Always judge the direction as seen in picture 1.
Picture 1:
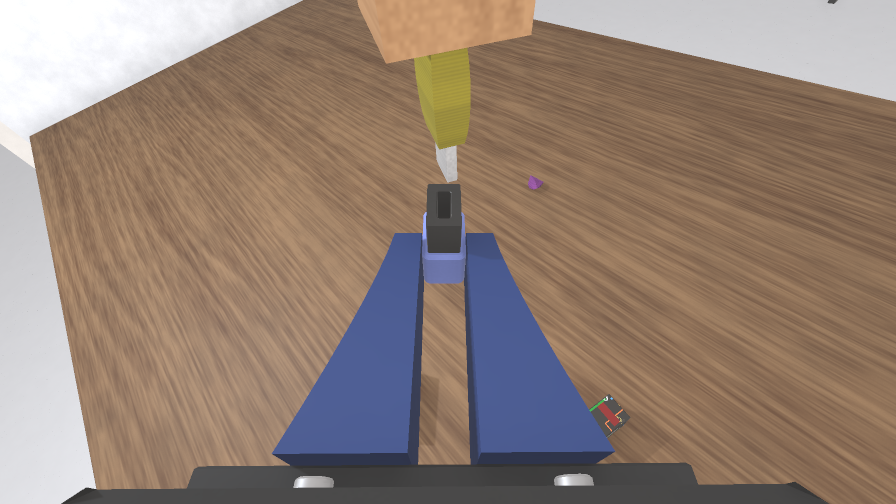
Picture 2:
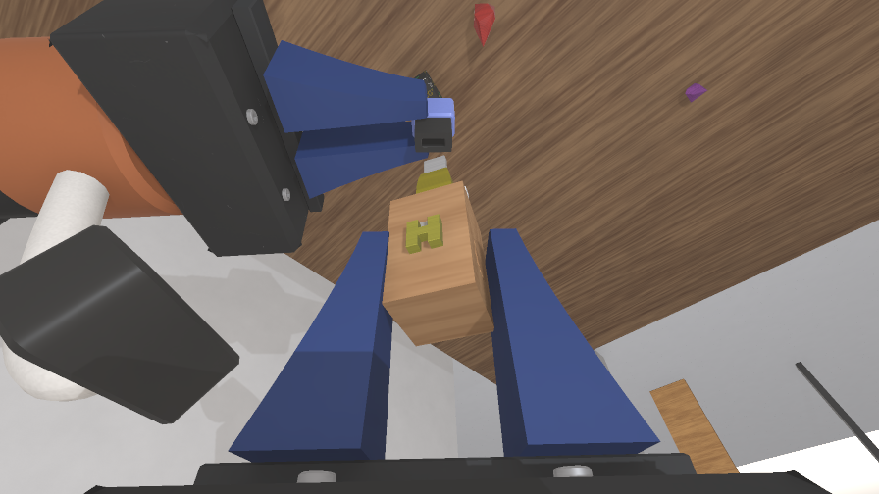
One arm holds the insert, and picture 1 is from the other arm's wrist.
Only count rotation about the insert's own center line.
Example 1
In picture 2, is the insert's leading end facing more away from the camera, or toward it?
Away

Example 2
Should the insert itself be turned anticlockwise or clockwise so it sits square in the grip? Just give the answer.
Clockwise

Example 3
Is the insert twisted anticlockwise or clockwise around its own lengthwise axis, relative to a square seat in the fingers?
Anticlockwise
